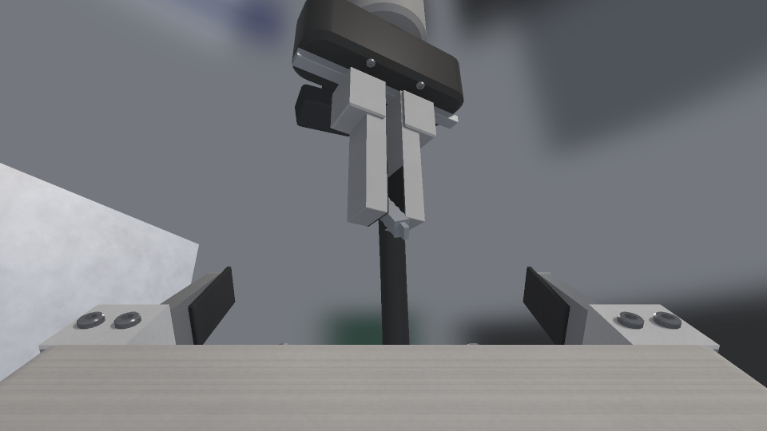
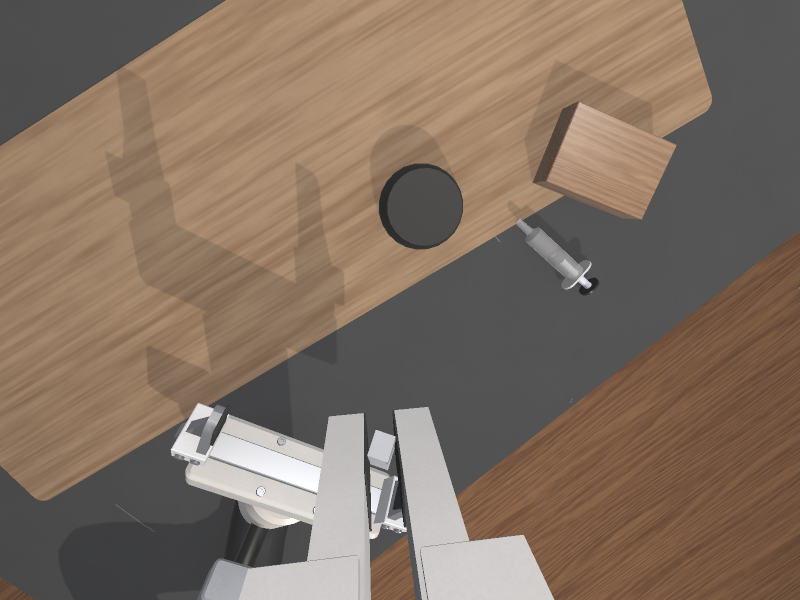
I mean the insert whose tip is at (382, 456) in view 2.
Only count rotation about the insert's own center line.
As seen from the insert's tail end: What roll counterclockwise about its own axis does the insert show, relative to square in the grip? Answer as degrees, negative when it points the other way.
-23

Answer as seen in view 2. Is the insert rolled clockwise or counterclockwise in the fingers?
clockwise
